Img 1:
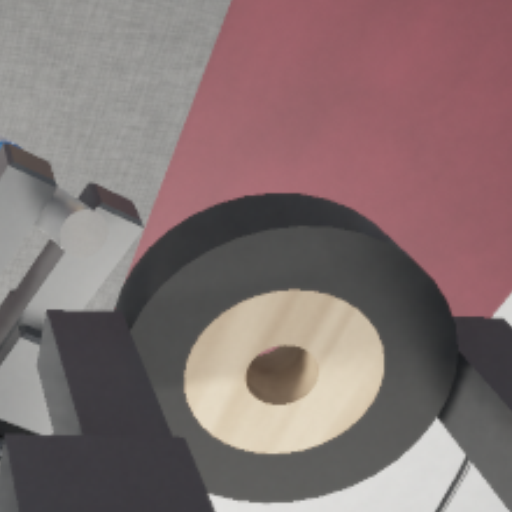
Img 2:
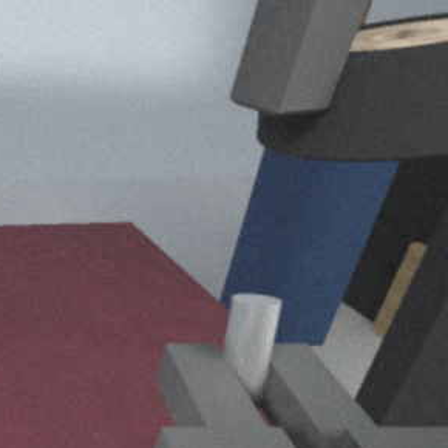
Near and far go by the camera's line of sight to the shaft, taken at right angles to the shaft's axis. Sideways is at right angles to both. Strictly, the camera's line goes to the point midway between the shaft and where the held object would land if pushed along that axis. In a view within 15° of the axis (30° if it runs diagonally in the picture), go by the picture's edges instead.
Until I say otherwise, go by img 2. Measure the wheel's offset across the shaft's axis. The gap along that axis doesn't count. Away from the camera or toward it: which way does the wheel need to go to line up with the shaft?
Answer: toward

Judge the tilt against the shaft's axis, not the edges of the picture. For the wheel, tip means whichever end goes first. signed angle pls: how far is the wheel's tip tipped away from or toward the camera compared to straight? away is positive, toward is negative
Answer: +15.0°

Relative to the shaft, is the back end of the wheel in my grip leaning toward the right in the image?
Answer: No

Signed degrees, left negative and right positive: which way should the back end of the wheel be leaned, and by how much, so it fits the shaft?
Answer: +3.7°

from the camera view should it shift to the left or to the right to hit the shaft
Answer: to the left

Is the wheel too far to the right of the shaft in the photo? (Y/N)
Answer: Y

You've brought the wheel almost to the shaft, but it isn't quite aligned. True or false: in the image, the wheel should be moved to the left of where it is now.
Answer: True
